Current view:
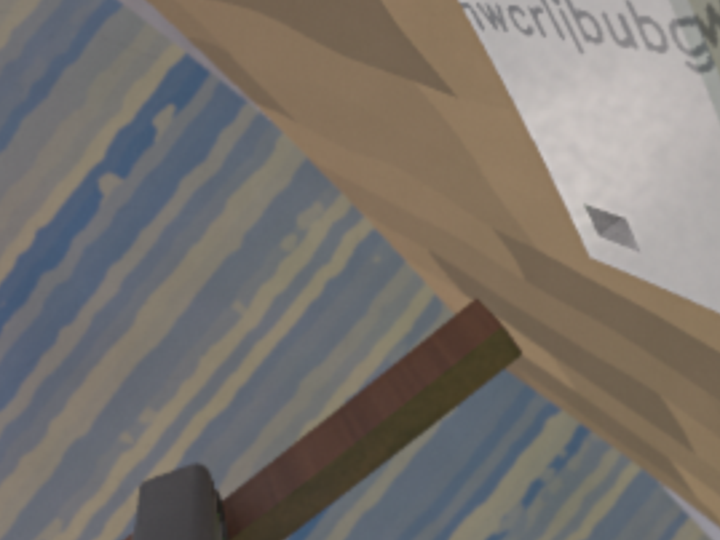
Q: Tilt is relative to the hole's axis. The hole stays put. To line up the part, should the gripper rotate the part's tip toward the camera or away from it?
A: Rotate the tip 13.3° away from the camera.

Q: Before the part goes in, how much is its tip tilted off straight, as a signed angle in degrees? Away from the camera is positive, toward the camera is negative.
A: -13.3°

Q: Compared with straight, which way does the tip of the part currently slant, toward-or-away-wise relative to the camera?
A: Toward the camera
